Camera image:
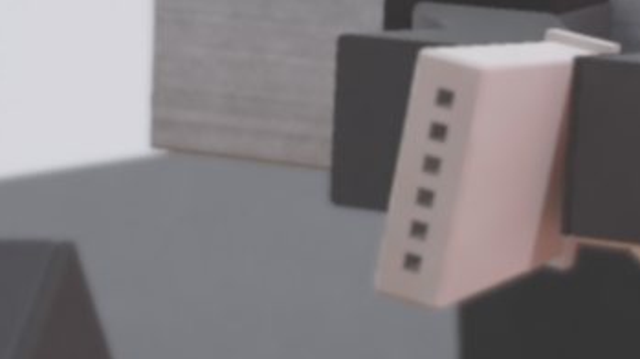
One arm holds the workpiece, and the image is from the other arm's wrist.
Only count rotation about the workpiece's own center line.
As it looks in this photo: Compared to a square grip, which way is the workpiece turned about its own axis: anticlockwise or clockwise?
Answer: Clockwise
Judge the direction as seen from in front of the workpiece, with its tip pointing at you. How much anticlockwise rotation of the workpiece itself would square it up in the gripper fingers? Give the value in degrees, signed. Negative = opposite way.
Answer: +8
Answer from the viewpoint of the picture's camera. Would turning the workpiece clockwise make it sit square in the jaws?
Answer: No
